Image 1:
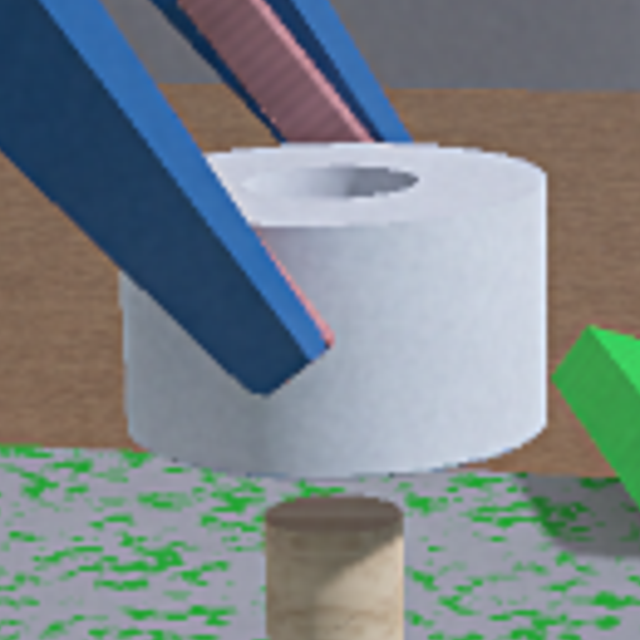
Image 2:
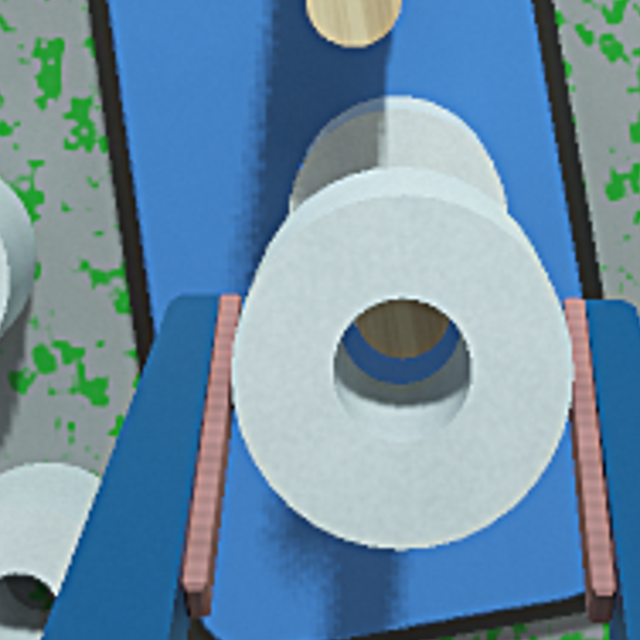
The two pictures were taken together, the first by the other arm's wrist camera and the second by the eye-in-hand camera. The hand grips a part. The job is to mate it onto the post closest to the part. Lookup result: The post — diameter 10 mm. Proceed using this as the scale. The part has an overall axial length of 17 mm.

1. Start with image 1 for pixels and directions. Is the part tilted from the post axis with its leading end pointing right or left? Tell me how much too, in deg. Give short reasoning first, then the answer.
Leading end at [336, 422]
10 mm back along its center line: [333, 284]
If it were straight, that would be at [333, 284]
The difference has a component of 0.0 px right
At about 14.27 px/mm, that's 0.0 / 14.27 = 0.0 mm
Its back end leans asin(0.0 / 10) = 0° that way
So: 0°
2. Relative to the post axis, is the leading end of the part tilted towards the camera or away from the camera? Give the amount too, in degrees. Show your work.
Leading end at [336, 422]
10 mm back along its center line: [333, 284]
If it were straight, that would be at [333, 284]
The difference has a component of 0.0 px towards the camera
At about 3.15 px/mm, that's 0.0 / 3.15 = 0.0 mm
Its back end leans asin(0.0 / 10) = 0° that way
So: 0°
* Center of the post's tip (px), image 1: [333, 514]
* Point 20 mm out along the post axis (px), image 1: [326, 239]
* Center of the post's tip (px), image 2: [402, 308]
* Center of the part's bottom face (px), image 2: [400, 320]
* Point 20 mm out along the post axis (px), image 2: [405, 361]
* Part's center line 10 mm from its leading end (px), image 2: [401, 347]
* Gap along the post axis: 6.7 mm
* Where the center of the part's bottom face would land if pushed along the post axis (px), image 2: [399, 304]
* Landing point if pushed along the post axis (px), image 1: [338, 513]
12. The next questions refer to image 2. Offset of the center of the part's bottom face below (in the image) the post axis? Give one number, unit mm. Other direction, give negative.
-0.3
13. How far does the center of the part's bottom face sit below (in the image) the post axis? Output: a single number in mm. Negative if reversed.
-0.3
